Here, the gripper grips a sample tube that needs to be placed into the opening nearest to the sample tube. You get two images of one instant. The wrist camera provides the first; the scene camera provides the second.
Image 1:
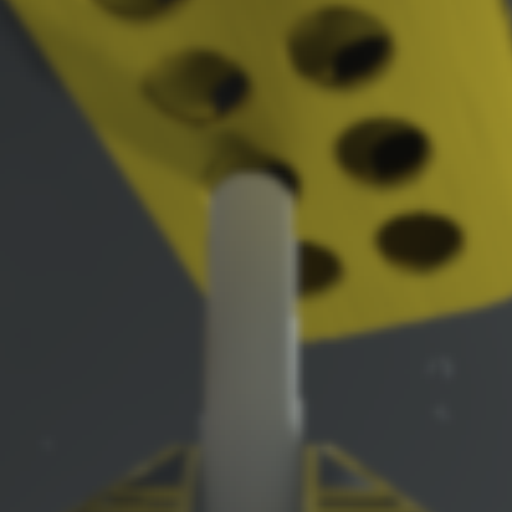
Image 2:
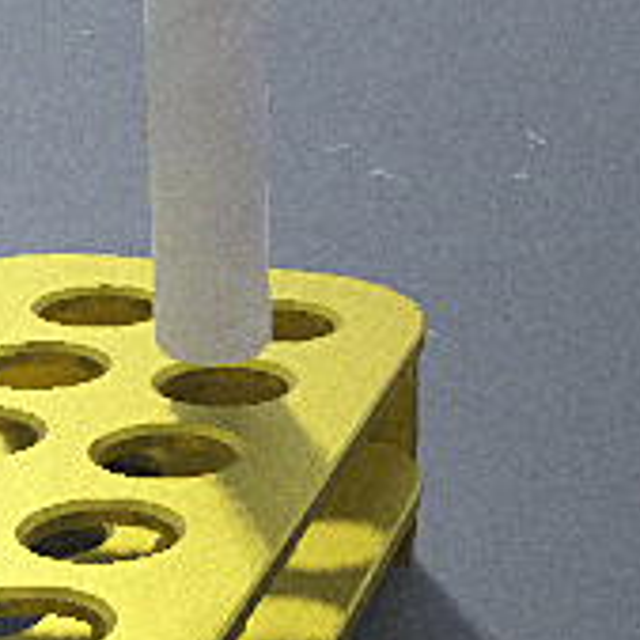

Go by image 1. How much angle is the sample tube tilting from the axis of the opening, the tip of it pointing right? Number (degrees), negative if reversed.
-1
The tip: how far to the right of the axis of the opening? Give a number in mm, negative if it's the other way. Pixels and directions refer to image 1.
-0.1
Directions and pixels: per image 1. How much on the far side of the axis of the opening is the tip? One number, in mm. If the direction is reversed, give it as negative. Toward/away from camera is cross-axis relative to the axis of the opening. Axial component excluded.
-1.9
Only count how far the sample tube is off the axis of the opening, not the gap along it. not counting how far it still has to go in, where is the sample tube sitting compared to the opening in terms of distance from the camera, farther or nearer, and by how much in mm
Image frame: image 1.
nearer, 1.9 mm
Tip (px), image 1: (250, 199)
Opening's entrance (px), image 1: (251, 188)
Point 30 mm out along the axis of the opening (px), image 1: (245, 351)
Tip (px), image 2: (213, 347)
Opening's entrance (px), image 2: (224, 381)
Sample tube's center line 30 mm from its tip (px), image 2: (206, 59)
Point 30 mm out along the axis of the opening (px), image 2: (224, 98)
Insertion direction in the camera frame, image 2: [-0.04, 0.96, 0.29]
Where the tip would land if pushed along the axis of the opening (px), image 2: (213, 386)
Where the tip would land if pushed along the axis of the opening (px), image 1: (251, 179)
